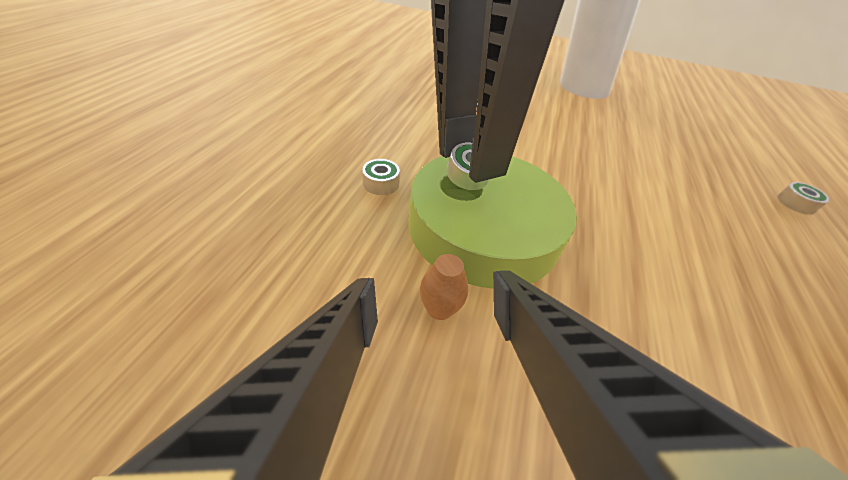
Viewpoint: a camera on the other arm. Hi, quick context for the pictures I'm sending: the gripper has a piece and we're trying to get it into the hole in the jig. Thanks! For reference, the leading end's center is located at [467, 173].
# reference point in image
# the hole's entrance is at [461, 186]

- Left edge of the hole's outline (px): [440, 182]
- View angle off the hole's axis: 54°
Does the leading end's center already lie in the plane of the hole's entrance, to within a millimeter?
No
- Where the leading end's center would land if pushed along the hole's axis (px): [464, 188]
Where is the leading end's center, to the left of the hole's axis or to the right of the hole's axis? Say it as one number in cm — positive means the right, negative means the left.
+0.16
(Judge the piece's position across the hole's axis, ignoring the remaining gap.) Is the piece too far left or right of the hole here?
right
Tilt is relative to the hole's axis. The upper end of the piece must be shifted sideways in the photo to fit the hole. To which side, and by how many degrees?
Left, 7°
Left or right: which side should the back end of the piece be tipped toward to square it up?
Left
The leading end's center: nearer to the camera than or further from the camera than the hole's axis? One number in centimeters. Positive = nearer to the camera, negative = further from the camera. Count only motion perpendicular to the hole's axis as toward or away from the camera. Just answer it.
+0.11
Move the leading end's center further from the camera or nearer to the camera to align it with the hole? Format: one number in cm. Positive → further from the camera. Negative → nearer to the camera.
+0.11
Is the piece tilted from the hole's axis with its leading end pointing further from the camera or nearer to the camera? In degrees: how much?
Further, 8°
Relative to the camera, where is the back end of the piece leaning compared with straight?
Toward the camera
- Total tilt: 11°
